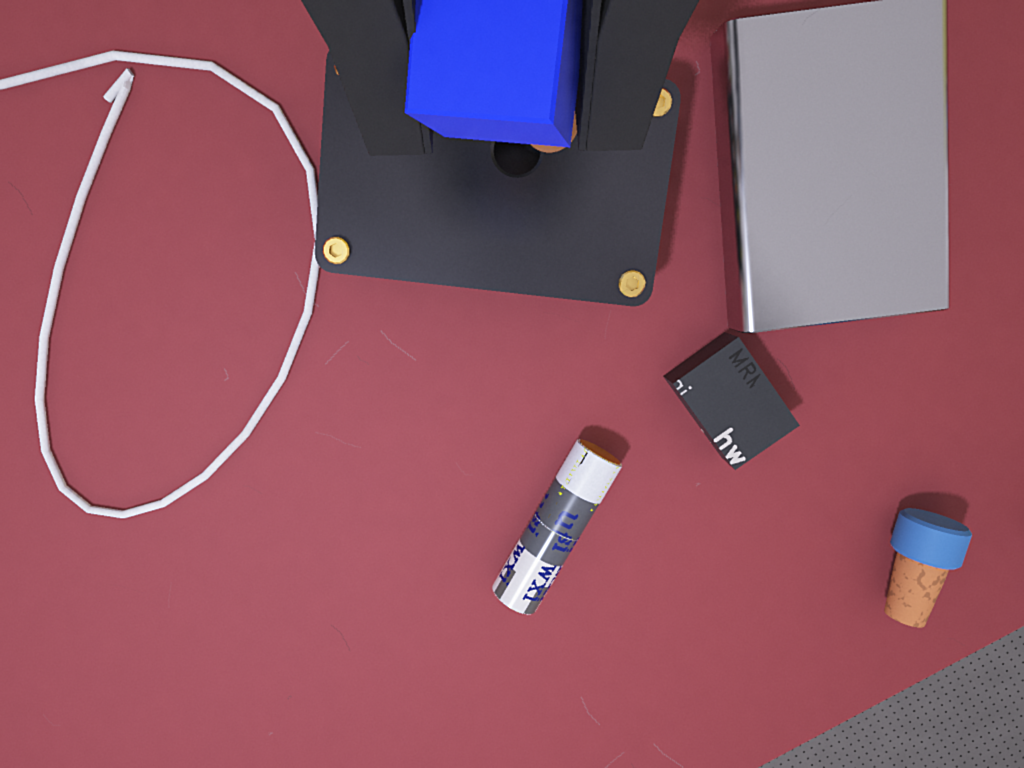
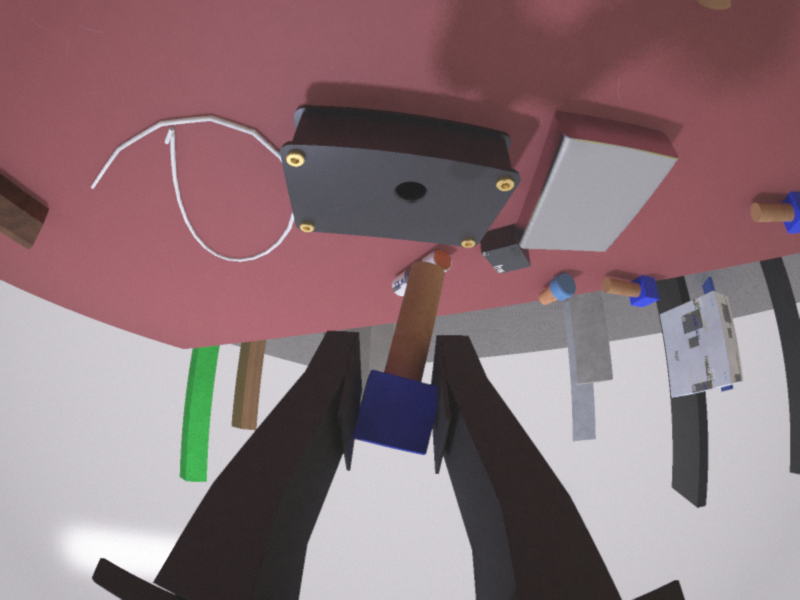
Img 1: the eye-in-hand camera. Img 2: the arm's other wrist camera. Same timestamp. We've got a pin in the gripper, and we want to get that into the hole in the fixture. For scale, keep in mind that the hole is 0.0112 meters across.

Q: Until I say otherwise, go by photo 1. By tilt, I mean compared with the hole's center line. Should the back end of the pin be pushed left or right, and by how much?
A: Right, 12°

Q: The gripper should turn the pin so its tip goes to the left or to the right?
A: So the tip goes to the left.

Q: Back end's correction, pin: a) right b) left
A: a

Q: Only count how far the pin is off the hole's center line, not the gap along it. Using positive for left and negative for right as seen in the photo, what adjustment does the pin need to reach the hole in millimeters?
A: +6.0 mm

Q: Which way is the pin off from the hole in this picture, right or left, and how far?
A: Right, 6.0 mm

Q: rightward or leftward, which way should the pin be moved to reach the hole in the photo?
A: leftward
